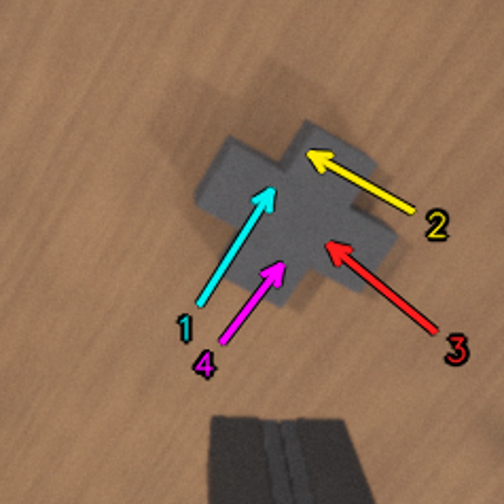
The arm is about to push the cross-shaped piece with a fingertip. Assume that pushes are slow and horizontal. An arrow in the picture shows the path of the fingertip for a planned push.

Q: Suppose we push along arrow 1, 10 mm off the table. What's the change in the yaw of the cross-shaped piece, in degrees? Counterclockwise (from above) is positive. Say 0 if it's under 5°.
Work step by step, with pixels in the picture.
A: The push goes from (200, 303) to (271, 191).
In the picture, it goes mostly up.
The center of mass is at (293, 213).
The push's line passes left of the center of mass.
Pushing up, left of the center of mass, turns it clockwise.
Answer: -23
